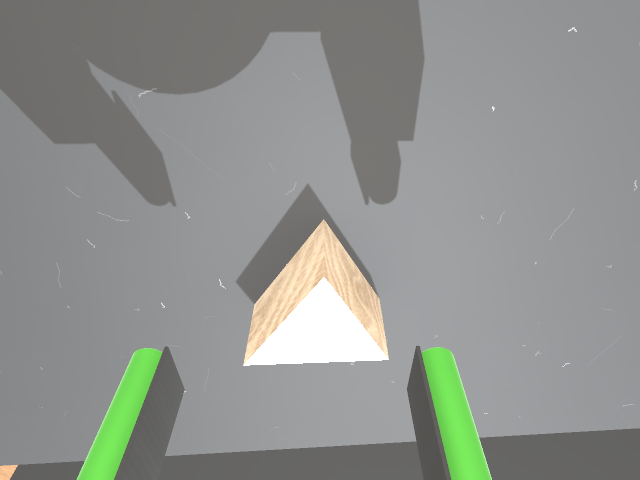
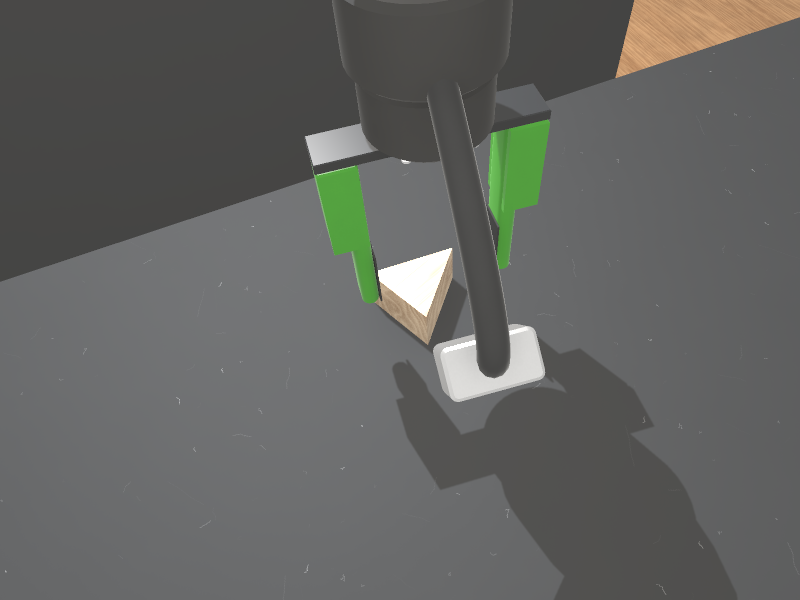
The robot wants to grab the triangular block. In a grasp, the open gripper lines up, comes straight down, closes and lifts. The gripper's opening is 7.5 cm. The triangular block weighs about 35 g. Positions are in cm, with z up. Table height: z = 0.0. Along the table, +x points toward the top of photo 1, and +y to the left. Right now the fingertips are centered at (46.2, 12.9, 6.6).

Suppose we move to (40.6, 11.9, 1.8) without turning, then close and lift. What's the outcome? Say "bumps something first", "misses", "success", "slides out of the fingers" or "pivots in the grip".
misses
